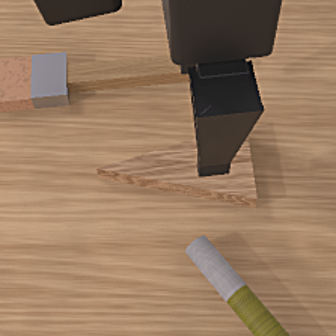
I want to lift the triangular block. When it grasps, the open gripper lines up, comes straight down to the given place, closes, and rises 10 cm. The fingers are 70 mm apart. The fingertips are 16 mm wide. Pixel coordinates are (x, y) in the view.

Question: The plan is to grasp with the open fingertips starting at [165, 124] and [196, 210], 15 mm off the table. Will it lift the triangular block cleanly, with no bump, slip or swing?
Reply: No.
